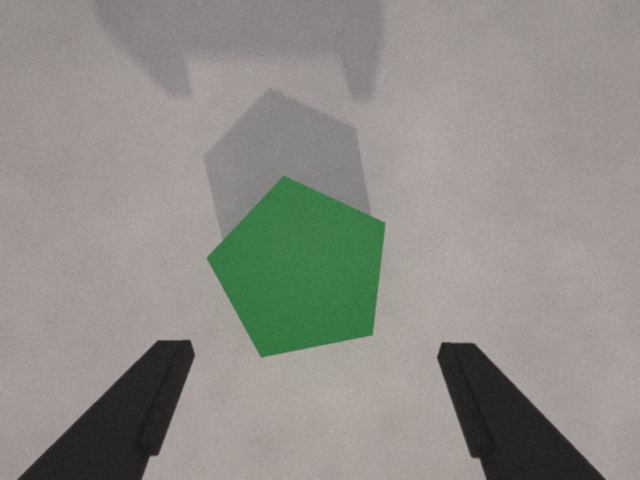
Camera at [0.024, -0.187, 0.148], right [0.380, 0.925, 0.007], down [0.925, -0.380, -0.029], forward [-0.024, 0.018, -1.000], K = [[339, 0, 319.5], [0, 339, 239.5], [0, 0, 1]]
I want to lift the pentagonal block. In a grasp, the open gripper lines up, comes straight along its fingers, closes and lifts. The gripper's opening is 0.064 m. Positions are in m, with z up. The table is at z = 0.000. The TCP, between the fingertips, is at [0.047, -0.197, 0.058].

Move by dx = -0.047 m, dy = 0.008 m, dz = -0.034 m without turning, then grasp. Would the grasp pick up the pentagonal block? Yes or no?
No

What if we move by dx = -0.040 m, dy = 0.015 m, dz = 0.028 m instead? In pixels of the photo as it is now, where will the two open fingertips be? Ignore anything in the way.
[130, 153] and [482, 157]

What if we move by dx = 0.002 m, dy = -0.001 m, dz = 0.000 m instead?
[190, 354] and [435, 356]
